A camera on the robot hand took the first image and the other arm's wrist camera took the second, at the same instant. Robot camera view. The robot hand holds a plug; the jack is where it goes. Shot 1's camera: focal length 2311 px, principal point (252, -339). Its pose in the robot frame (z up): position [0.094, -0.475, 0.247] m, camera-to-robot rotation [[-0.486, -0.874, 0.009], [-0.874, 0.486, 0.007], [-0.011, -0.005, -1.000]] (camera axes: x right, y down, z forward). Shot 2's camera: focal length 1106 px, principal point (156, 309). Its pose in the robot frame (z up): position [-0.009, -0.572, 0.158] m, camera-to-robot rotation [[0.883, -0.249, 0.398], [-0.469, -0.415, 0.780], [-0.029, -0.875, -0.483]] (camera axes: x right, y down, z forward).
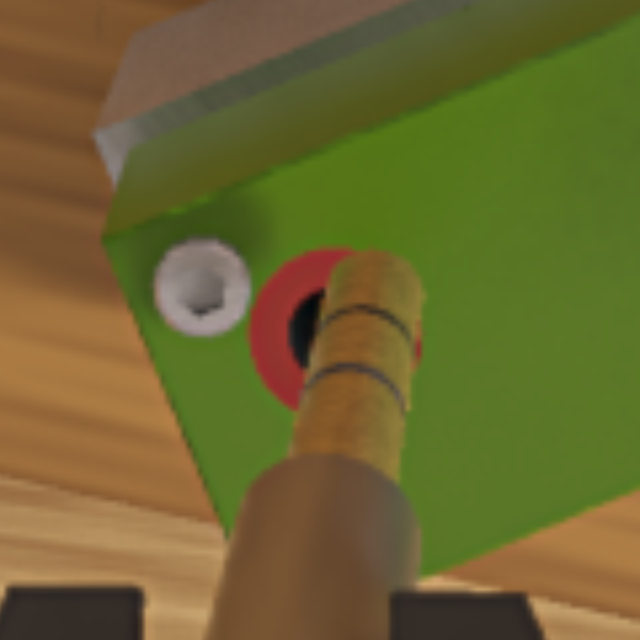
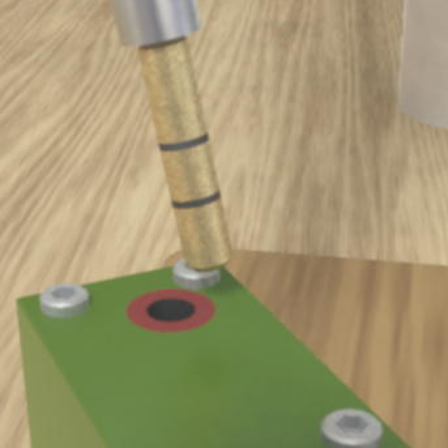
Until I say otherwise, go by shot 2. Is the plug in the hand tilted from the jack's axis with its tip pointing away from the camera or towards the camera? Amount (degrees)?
7° towards

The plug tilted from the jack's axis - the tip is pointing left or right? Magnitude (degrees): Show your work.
Tip at (210, 265)
30 mm back along its center line: (161, 35)
If it were straight, that would be at (209, 36)
The difference has a component of 48.0 px left
At about 8.42 px/mm, that's 48.0 / 8.42 = 5.7 mm
Its tail end leans asin(5.7 / 30) = 11° that way, so its tip points right
Final answer: 11° right

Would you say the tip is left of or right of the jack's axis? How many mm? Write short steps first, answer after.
Tip at (210, 265), jack at (170, 310)
Gap along the axis ≈ 7.9 mm
Pushed straight in, it lands at (210, 318)
Its miss has a component of 39.8 px right
Scale that way ≈ 7.43 px/mm
Offset = 39.8 / 7.43 = 5.4 mm
Final answer: 5.4 mm right

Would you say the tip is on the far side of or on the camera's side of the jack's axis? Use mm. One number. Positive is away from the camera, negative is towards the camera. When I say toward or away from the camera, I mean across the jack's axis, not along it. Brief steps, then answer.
Shot 2: tip at (210, 265), jack at (170, 310)
Shot 1: tip at (376, 287), jack at (335, 334)
Let g be the gap along the axis, d the offset away from shot 2's camera, and s the offset to the right in shot 2
s ≈ 5.4 mm
In shot 2 it looks 5.6 mm out along the axis: 0.88 g + 0.48 d - 0.01 s = 5.6
In shot 1 it looks 3.0 mm across the axis (right is positive): -1.0 d + 0.09 s = 3.0
Solving: g = 7.8 mm, d = -2.5 mm
Final answer: -2.5

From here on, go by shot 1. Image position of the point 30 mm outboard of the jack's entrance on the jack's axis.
(348, 485)

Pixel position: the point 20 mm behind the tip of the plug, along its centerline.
(346, 442)

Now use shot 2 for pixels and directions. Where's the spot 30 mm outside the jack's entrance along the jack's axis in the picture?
(165, 95)

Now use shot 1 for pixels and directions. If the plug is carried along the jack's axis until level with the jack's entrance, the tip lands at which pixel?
(371, 257)
